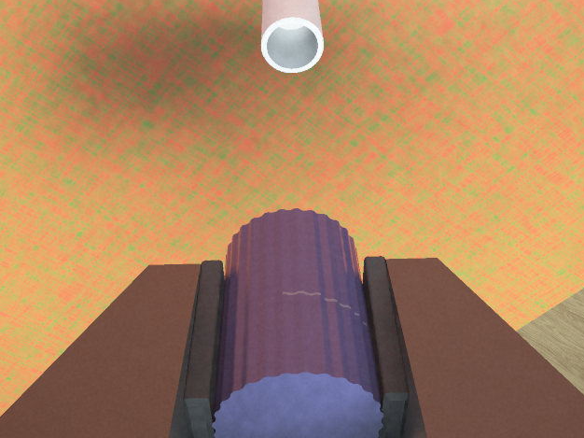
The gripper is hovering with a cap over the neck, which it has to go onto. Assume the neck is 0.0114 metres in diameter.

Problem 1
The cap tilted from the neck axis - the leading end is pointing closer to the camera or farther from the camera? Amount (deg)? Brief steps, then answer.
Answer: Leading end at [291, 258]
20 mm back along its center line: [297, 403]
If it were straight, that would be at [295, 406]
The difference has a component of 2.8 px closer to the camera
At about 5.61 px/mm, that's 2.8 / 5.61 = 0.5 mm
Its rear end leans asin(0.5 / 20) = 1° that way, so its leading end points farther from the camera
=> Farther, 1°
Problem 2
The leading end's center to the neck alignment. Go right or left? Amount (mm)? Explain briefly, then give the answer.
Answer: Leading end at [291, 258], neck at [292, 46]
Gap along the axis ≈ 43.5 mm
Pushed straight on, it lands at [286, 82]
Its miss has a component of 6.8 px left
Scale that way ≈ 5.43 px/mm
Offset = 6.8 / 5.43 = 1.3 mm
=> Right, 1.3 mm
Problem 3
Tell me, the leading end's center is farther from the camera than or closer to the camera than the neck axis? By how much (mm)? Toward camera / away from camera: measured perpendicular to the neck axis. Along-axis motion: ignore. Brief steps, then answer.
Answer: Leading end at [291, 258], neck at [292, 46]
Gap along the axis ≈ 43.5 mm
Pushed straight on, it lands at [286, 82]
Its miss has a component of 35.9 px farther from the camera
Scale that way ≈ 4.73 px/mm
Offset = 35.9 / 4.73 = 7.6 mm
=> Farther, 7.6 mm
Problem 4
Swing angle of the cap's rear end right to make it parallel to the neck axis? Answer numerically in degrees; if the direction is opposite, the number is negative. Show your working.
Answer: Leading end at [291, 258]
20 mm back along its center line: [297, 403]
If it were straight, that would be at [295, 406]
The difference has a component of 2.2 px right
At about 9.8 px/mm, that's 2.2 / 9.8 = 0.2 mm
Its rear end leans asin(0.2 / 20) = 1° that way, so its leading end points left
=> -1
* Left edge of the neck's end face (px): [261, 47]
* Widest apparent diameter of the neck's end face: 63 px
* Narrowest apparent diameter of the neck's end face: 55 px
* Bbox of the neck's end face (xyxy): [261, 18, 323, 73]
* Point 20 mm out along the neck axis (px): [295, 107]
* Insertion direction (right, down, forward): [-0.03, -0.55, 0.84]
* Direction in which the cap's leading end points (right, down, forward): [-0.04, -0.52, 0.85]
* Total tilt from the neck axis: 2°
